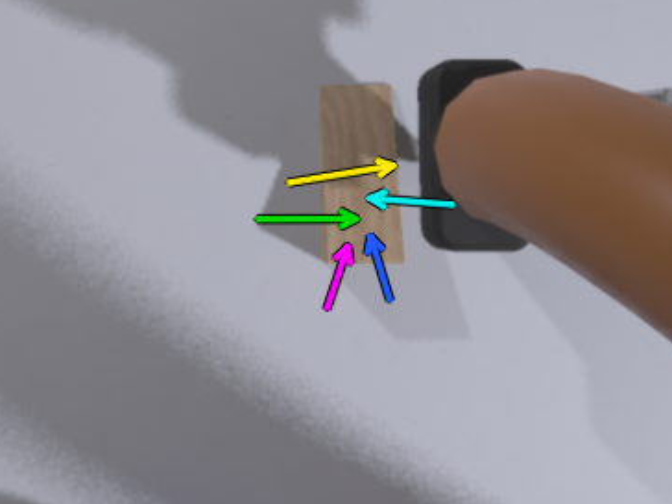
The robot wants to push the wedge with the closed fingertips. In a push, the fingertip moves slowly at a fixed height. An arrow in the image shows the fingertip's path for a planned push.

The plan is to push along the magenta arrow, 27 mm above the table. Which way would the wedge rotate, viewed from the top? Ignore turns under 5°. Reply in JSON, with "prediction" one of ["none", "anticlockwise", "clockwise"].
{"prediction": "none"}
